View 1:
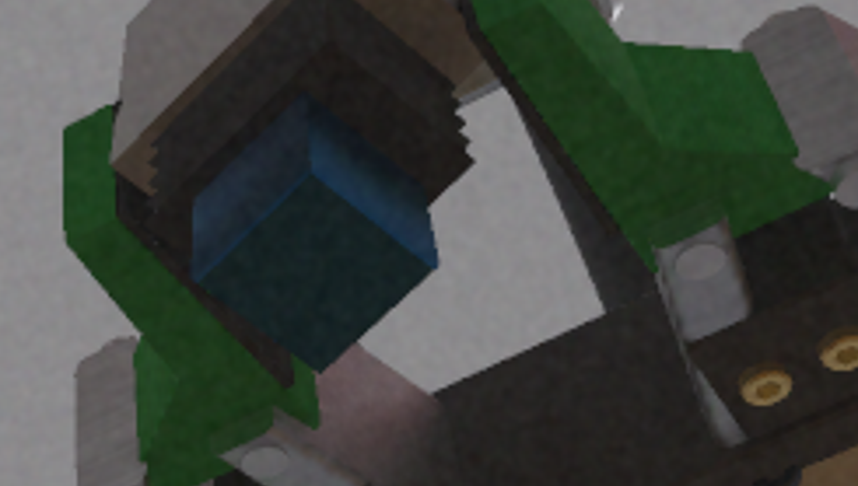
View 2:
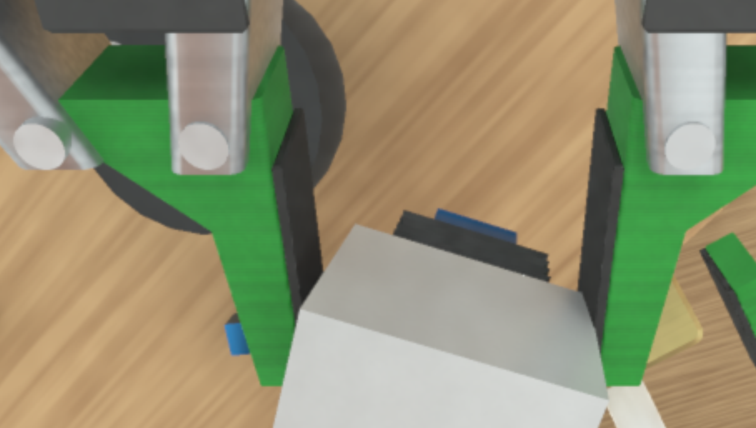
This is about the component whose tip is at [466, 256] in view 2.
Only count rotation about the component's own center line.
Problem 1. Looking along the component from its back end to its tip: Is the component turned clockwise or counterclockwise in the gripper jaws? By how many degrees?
clockwise, 16°
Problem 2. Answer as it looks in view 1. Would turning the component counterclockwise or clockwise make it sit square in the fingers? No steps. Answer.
clockwise
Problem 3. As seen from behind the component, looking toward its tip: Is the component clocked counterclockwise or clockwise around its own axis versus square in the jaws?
clockwise
